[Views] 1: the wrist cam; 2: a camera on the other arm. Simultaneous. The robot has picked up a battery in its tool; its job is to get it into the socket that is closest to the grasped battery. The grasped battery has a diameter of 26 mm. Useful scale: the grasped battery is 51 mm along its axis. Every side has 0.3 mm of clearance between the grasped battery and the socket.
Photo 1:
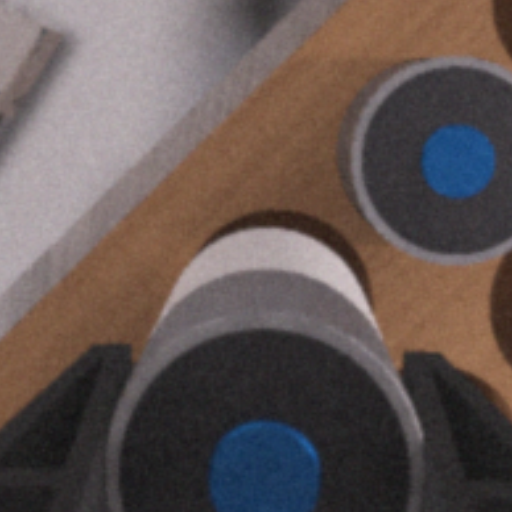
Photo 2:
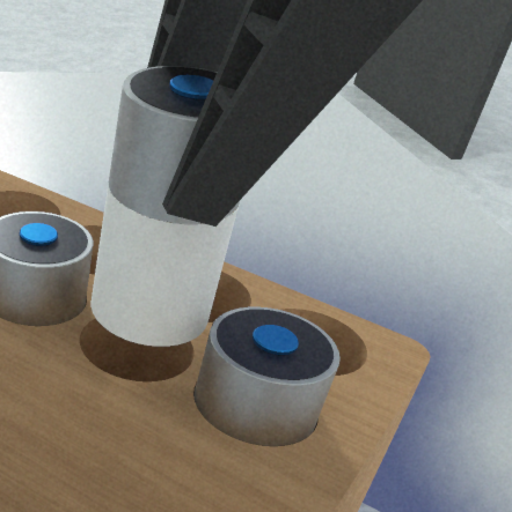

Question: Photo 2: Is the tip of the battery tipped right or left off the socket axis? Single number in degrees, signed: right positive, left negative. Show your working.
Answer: Tip at [149, 310]
50 mm back along its center line: [194, 90]
If it were straight, that would be at [191, 87]
The difference has a component of 3.1 px right
At about 5.53 px/mm, that's 3.1 / 5.53 = 0.6 mm
Its back end leans asin(0.6 / 50) = 1° that way, so its tip points left
Answer: -1

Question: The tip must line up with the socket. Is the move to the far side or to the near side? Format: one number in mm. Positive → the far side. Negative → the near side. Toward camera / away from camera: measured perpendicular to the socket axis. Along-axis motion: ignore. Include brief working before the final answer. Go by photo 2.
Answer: Tip at [149, 310], socket at [136, 344]
Gap along the axis ≈ 10.8 mm
Pushed straight in, it lands at [141, 349]
Its miss has a component of 3.2 px to the near side
Scale that way ≈ 2.57 px/mm
Offset = 3.2 / 2.57 = 1.2 mm
Answer: 1.2

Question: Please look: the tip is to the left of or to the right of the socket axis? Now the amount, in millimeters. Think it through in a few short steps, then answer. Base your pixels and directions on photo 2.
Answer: Tip at [149, 310], socket at [136, 344]
Gap along the axis ≈ 10.8 mm
Pushed straight in, it lands at [141, 349]
Its miss has a component of 5.9 px right
Scale that way ≈ 4.37 px/mm
Offset = 5.9 / 4.37 = 1.4 mm
Answer: 1.4 mm right

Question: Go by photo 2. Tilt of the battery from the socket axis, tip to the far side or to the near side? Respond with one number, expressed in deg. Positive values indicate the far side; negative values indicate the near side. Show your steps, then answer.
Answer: If it were straight, the battery would be seen about 56° from end-on
It's seen about 55° from end-on
Its back end leans 56 - 55 = 1° to the near side, so its tip points to the far side
Answer: 1

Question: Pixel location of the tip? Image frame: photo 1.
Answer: [267, 328]

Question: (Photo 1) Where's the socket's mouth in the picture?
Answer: [277, 304]

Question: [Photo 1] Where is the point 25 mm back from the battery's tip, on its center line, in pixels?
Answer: [266, 384]

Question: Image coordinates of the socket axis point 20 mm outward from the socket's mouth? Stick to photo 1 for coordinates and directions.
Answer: [282, 339]

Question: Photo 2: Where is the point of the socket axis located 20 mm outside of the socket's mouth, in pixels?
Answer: [150, 271]

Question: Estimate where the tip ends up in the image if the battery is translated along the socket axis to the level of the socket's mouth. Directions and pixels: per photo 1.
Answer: [265, 310]

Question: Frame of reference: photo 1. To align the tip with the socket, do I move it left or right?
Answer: right

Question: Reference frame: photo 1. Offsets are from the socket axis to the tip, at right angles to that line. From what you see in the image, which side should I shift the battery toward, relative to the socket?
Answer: The right
